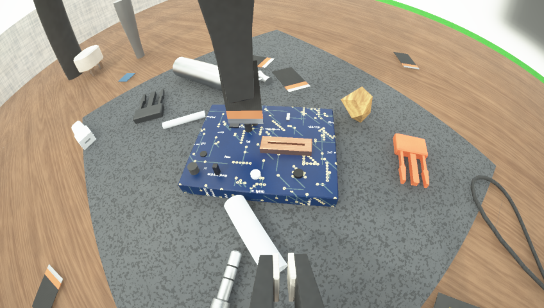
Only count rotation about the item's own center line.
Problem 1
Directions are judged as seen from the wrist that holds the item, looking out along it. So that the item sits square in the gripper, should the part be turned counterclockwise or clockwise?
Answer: counterclockwise
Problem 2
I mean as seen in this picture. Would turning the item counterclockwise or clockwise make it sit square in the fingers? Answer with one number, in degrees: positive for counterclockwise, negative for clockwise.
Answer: 22
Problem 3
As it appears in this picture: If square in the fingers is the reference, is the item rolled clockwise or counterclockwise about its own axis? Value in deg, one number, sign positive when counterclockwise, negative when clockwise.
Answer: -22
